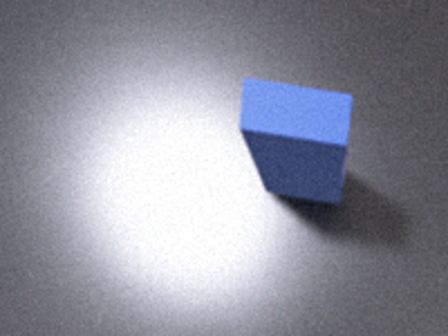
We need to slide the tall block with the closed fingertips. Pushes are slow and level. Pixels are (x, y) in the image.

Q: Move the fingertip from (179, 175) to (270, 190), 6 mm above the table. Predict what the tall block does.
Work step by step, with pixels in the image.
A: In the image, it goes mostly right.
The center of mass is at (301, 152). Projected to the push's height, it's at (304, 177).
The push's line passes below the center of mass.
Pushing right, below the center of mass, turns it counterclockwise.
Answer: It slides, and turns counterclockwise by about 15° (seen from above).
